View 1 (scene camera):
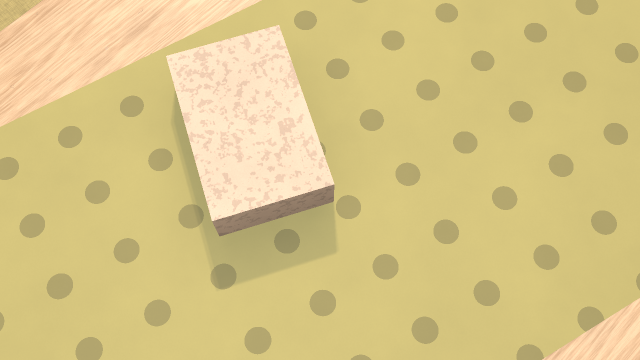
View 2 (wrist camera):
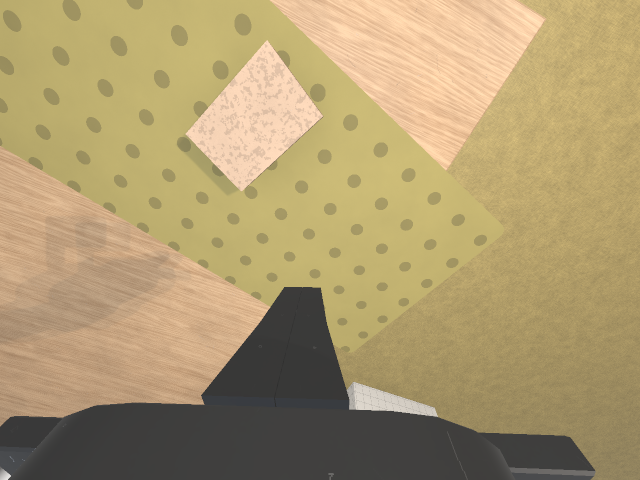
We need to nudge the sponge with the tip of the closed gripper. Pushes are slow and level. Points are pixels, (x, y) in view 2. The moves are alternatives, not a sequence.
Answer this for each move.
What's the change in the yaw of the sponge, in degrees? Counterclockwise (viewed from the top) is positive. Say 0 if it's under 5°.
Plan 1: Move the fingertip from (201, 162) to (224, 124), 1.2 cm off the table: -17
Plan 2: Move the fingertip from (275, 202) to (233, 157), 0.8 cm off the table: -27
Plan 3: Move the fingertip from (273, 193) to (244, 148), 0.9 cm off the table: -27
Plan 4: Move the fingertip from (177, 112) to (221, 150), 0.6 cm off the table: 25
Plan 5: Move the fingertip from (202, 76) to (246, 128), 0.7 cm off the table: 20
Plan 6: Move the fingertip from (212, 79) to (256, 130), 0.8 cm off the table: 12
